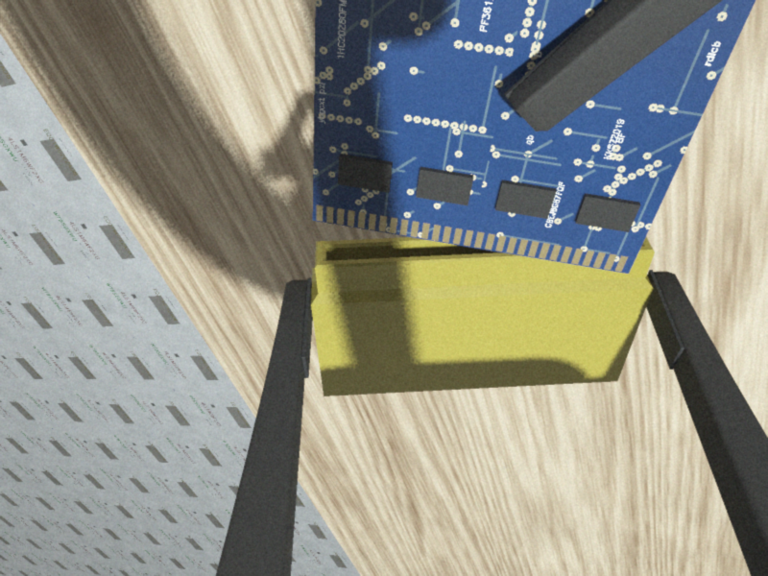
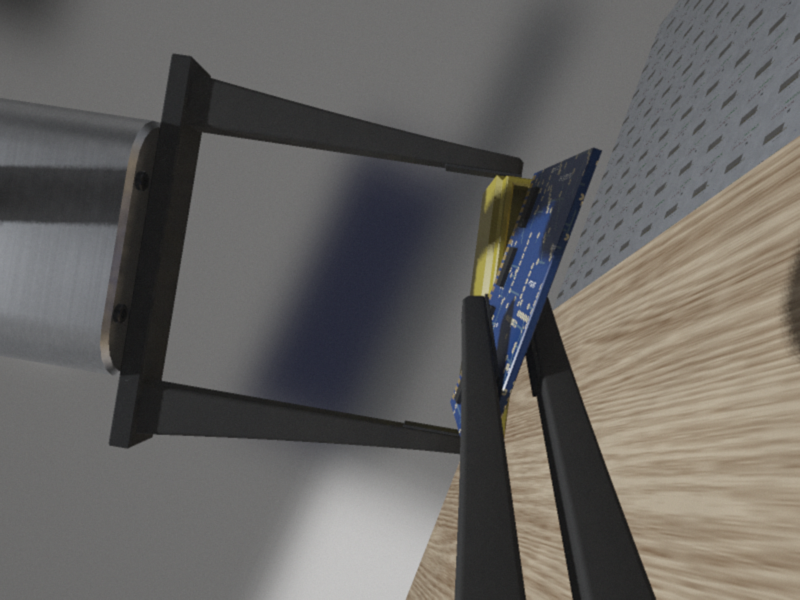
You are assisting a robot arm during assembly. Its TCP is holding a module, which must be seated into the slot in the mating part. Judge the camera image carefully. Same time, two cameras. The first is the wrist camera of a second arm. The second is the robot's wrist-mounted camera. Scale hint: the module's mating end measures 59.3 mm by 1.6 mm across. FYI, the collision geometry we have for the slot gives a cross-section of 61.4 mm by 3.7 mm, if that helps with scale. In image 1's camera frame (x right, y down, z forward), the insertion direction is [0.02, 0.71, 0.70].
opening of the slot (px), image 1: (483, 245)
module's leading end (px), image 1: (468, 244)
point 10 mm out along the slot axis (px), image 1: (487, 204)
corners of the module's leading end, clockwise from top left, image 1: (319, 217), (622, 268), (623, 273), (317, 222)
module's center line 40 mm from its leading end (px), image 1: (516, 33)
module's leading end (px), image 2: (494, 290)
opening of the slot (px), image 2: (505, 307)
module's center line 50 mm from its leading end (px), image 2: (534, 315)
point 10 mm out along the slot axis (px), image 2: (512, 307)
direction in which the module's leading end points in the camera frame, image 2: [0.00, -0.10, 1.00]
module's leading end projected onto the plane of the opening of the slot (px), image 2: (492, 290)
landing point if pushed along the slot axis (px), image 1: (467, 259)
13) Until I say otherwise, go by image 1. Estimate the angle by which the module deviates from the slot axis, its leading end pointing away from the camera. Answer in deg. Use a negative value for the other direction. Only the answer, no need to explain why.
-2
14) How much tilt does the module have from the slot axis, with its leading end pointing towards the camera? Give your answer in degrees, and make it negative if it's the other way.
+2
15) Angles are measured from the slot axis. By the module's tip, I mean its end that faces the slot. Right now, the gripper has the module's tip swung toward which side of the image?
Left
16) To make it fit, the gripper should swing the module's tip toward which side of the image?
Right
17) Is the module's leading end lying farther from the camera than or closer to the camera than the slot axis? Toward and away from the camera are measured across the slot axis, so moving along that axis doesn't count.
closer
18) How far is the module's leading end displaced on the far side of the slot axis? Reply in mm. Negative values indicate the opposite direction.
-5
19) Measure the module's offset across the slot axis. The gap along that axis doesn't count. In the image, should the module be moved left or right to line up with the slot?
Right
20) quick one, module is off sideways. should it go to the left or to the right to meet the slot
to the right
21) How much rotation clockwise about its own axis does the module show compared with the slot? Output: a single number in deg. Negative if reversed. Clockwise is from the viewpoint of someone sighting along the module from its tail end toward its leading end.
+12
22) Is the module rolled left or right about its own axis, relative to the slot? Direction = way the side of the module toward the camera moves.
left
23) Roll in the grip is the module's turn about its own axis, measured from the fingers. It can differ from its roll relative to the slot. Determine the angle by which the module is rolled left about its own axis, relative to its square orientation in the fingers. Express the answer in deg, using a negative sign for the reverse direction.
+21
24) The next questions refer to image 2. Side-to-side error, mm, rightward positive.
-3 mm
